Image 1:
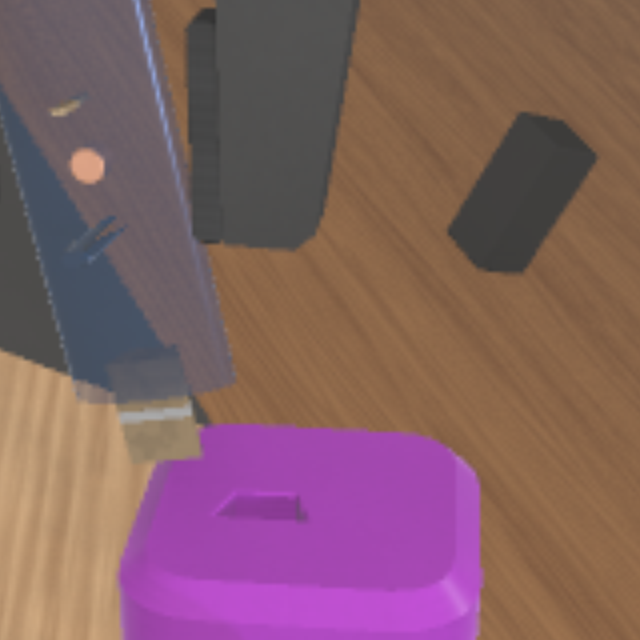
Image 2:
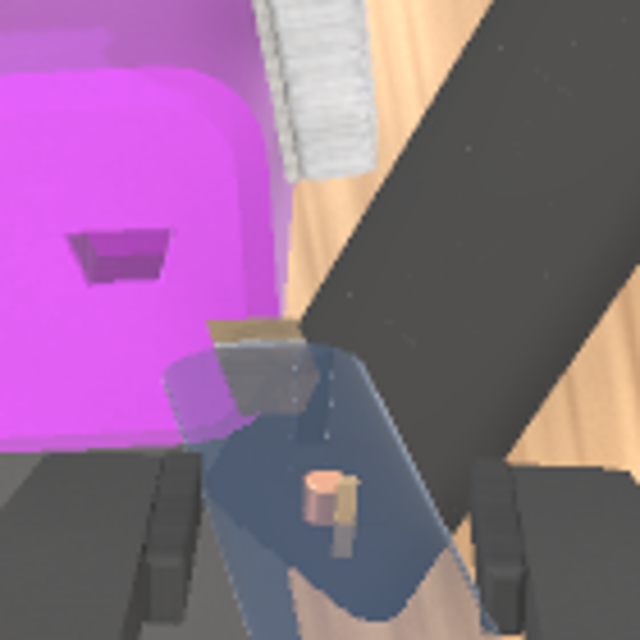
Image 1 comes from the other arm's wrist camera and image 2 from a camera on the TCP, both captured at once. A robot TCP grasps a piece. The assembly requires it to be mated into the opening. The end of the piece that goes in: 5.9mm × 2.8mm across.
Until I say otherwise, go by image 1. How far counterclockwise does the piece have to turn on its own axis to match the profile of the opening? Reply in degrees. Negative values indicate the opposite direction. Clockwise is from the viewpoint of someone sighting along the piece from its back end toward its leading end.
6.9
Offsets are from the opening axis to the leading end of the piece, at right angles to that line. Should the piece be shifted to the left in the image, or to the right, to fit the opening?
It should be shifted to the right.
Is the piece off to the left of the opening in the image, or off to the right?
It's off to the left.
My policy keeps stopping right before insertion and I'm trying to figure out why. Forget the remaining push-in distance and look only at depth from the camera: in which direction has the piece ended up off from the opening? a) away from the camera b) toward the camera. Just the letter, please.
a
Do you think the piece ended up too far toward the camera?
No
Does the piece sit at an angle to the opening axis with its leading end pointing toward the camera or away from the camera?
toward
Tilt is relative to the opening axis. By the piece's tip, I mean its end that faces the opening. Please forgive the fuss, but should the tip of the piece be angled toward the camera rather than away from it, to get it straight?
No
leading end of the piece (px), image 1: (172, 453)
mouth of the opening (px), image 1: (263, 504)
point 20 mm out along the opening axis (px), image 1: (263, 259)
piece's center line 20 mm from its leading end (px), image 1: (111, 210)
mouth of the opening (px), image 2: (122, 258)
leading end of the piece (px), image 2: (248, 336)
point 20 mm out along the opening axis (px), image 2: (91, 375)
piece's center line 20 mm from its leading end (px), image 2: (310, 482)
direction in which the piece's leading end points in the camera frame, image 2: [-0.21, -0.41, 0.89]
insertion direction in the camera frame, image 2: [0.00, -0.35, 0.94]
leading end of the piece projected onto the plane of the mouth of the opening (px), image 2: (248, 332)
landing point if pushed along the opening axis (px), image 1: (172, 461)
